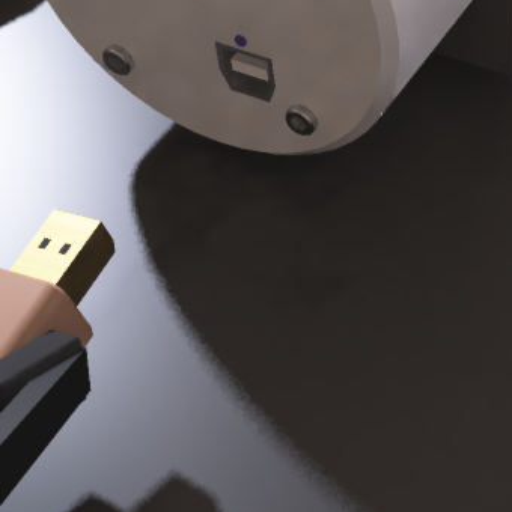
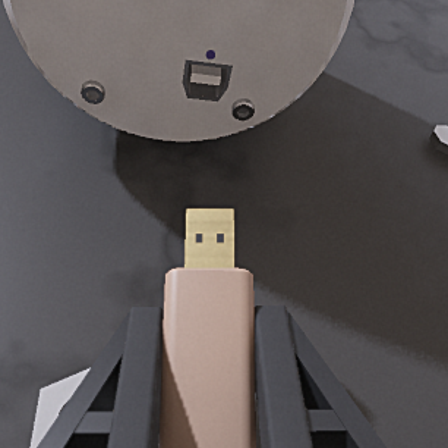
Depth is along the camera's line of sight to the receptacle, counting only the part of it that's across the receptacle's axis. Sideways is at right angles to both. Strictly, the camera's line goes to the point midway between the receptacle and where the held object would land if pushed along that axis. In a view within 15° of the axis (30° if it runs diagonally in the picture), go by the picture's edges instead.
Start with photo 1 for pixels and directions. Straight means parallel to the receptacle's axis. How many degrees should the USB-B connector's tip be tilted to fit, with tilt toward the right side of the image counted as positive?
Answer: 6°
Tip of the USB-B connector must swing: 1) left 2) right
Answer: 2
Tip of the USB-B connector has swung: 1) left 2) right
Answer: 1
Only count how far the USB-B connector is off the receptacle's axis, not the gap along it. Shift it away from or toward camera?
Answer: Away
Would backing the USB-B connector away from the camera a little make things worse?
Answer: No
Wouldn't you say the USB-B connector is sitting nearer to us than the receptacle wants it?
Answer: Yes
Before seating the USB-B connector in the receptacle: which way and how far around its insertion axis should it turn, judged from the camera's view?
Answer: clockwise 9°
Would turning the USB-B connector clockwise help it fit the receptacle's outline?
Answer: Yes.
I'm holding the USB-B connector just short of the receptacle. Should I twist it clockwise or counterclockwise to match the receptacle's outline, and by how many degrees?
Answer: Clockwise, 9 degrees.
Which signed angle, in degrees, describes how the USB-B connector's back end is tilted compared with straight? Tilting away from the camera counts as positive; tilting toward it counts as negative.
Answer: +8°
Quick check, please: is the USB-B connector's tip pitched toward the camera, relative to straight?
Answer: Yes
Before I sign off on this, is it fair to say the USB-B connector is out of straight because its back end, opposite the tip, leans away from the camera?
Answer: Yes
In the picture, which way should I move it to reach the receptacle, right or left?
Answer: right
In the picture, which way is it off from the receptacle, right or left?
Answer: left
